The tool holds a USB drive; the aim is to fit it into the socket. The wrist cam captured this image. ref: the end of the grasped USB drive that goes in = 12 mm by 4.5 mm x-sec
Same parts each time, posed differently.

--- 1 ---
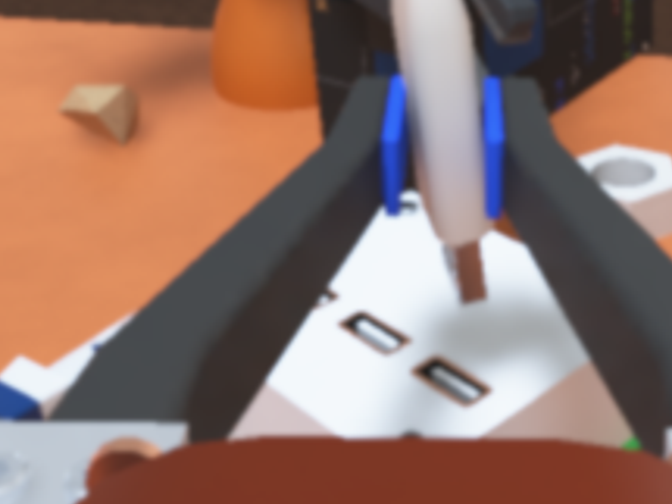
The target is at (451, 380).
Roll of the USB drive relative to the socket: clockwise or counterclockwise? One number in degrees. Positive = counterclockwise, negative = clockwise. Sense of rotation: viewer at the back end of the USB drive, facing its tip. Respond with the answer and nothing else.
-29.8
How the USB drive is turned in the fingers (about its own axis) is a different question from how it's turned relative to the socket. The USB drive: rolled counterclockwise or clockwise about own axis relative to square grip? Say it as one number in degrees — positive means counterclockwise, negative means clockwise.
14.3
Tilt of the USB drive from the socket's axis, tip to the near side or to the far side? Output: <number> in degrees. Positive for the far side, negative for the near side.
3.1
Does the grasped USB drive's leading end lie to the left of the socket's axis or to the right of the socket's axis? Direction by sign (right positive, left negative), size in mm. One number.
3.1
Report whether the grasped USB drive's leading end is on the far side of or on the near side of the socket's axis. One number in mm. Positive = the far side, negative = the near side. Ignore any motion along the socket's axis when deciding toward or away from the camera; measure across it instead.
2.5
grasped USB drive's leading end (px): (465, 281)
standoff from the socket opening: 16.5 mm

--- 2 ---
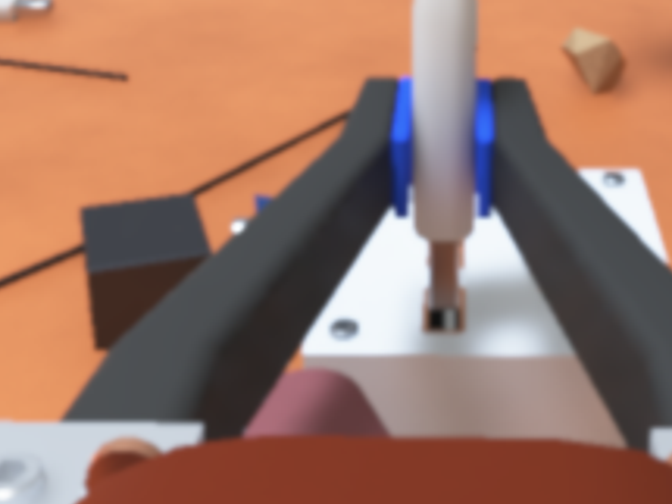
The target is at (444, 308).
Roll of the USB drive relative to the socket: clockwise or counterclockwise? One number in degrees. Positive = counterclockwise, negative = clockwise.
0.0
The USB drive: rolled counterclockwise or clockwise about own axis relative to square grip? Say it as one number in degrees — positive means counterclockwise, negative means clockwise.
0.0
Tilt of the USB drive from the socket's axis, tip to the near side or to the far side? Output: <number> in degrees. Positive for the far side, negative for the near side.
0.0
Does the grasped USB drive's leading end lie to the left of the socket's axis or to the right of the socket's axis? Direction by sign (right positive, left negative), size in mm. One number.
0.0
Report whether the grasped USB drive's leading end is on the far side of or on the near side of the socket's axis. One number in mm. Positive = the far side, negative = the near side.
0.0
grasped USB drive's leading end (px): (444, 289)
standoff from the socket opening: 3.4 mm

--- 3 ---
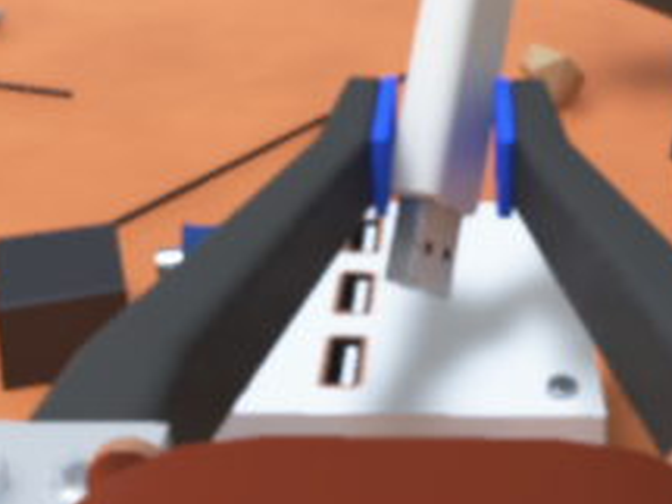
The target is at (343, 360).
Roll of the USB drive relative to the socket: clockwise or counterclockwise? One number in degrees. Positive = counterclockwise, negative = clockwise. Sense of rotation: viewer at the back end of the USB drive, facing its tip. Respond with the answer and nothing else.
-30.7
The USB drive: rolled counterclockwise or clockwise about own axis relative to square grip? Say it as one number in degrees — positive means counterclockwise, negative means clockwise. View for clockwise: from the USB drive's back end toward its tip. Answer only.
-27.8
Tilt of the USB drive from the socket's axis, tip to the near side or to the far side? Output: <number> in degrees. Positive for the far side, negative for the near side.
-33.1
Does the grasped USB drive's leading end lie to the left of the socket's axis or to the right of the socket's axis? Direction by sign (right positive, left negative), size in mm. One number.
10.5
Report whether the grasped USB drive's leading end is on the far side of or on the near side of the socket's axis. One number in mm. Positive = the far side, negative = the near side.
-2.2
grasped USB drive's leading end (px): (416, 290)
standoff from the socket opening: 12.4 mm

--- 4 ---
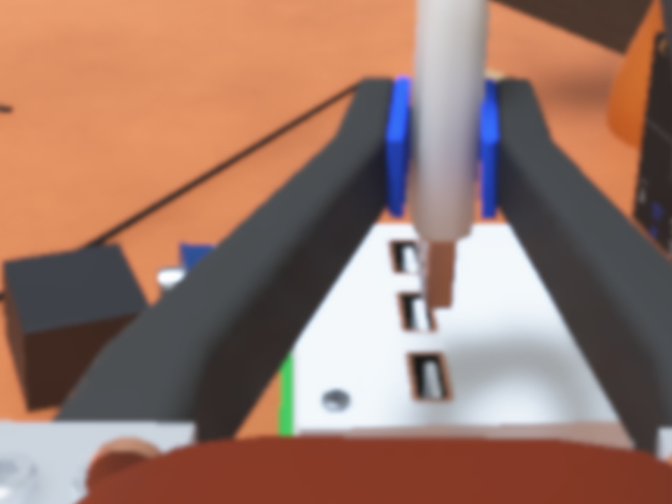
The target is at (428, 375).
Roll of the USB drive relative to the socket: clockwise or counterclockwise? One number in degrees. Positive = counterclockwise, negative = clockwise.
0.0
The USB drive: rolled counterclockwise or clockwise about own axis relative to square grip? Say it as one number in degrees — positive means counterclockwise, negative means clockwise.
7.9
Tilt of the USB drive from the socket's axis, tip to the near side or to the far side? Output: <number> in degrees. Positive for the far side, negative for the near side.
-0.2
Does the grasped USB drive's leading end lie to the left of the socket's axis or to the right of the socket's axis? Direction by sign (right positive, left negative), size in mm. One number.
0.0
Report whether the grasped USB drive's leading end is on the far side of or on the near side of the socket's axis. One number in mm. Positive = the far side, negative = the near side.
0.0
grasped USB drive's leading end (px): (434, 289)
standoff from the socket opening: 15.2 mm

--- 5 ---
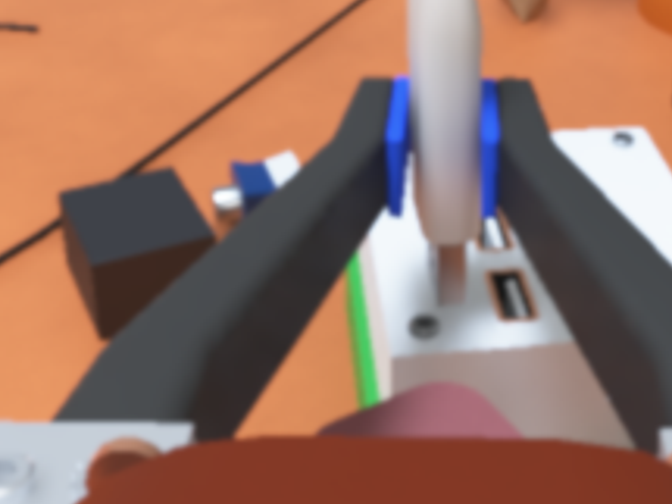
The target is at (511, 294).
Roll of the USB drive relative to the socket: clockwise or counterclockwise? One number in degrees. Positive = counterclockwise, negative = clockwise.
0.8
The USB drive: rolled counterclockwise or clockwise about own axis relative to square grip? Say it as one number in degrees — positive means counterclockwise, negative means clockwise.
10.2
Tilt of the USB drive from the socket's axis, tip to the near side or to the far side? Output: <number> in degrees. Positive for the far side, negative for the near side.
0.3
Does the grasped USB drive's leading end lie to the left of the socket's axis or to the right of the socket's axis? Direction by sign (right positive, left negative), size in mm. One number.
-10.2
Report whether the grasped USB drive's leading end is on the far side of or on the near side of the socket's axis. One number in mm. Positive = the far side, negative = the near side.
-1.3
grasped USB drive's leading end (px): (446, 283)
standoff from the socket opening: 2.6 mm

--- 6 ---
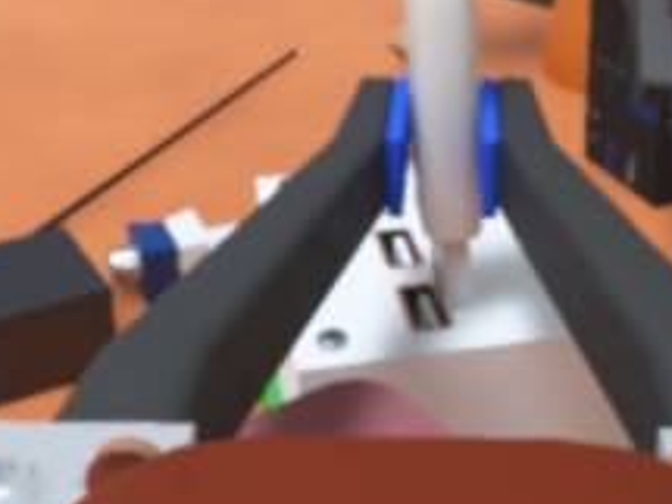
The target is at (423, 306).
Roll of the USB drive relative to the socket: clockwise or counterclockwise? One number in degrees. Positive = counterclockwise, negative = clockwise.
-5.4
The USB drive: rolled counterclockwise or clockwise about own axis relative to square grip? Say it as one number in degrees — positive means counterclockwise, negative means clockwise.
8.8
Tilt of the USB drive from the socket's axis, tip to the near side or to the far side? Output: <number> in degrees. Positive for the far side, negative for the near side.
0.6
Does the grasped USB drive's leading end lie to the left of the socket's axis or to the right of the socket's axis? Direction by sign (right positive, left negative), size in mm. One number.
4.2
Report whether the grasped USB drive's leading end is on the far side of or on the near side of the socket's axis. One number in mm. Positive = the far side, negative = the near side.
4.6
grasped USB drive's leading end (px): (451, 289)
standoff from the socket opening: 0.3 mm

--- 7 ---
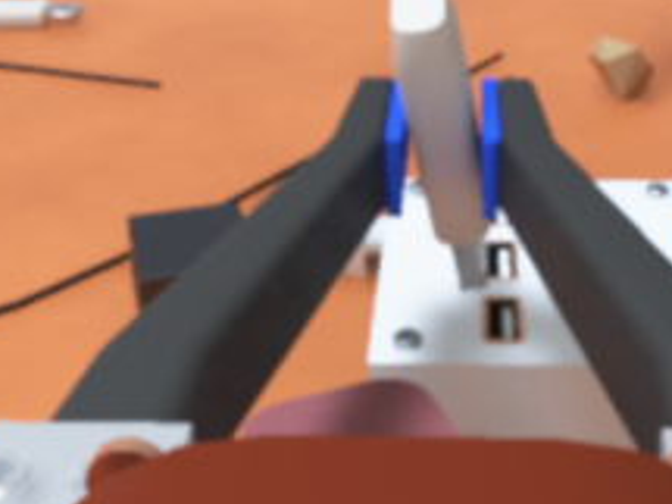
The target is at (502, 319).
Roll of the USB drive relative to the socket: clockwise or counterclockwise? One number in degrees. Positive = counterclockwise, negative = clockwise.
0.0
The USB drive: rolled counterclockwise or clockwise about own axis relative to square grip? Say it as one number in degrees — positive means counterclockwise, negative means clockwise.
1.5
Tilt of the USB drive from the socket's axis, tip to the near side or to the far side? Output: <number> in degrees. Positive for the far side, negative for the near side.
19.0
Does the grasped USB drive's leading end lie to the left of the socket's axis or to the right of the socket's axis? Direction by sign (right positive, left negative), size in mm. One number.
-4.8
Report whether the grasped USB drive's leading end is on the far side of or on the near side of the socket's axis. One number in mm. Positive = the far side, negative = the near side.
4.7
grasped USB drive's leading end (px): (473, 261)
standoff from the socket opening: 7.4 mm

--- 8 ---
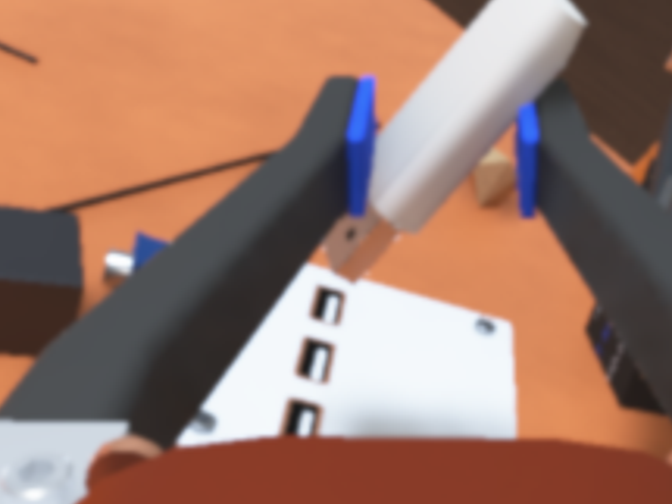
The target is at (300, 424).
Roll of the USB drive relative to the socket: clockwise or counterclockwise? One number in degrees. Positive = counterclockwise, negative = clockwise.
20.8
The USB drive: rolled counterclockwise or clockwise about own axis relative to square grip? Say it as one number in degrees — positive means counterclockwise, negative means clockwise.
21.8
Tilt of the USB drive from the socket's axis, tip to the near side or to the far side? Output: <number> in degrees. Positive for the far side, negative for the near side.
-3.4
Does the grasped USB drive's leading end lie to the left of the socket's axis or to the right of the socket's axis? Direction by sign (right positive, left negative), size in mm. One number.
-2.8
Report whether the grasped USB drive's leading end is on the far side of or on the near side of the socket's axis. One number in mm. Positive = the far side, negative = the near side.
-2.6
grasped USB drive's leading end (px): (335, 256)
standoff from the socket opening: 31.3 mm
